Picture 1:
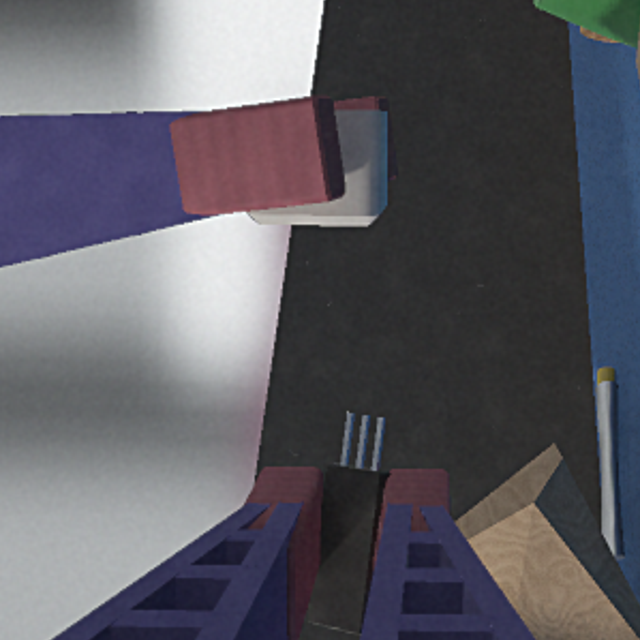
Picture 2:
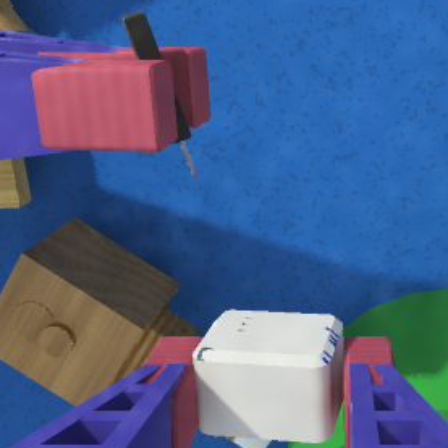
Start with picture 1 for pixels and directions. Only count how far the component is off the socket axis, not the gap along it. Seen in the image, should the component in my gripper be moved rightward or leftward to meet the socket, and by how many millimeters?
Leftward, 4.5 mm
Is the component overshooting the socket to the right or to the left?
right
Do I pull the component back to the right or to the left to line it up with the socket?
left
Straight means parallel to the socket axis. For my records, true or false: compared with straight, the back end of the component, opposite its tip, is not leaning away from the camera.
True
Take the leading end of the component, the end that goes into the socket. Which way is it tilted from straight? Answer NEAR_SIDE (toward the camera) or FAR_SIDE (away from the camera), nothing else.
FAR_SIDE
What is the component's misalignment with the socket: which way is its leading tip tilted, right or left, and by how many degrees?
Right, 7 degrees
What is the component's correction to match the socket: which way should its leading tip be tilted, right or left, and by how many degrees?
Left, 7 degrees
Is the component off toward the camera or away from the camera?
toward the camera
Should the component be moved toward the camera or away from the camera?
away from the camera
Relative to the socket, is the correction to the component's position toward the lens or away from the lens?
Away from the lens
